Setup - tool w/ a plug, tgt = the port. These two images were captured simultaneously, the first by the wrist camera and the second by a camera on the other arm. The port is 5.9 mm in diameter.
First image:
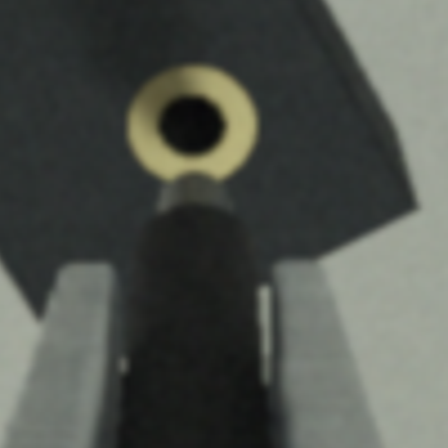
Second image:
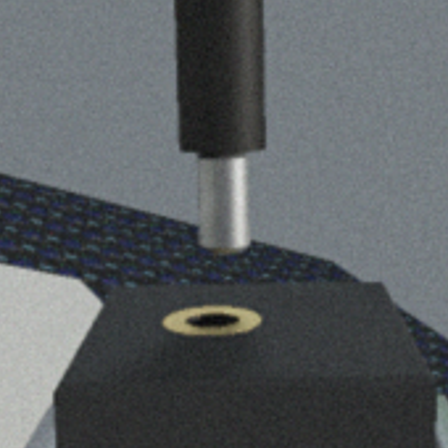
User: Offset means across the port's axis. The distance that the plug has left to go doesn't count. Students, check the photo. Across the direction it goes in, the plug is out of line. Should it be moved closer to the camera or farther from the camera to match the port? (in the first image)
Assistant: Closer
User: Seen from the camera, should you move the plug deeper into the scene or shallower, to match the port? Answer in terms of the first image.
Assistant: Shallower
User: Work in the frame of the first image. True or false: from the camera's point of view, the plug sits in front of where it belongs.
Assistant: False
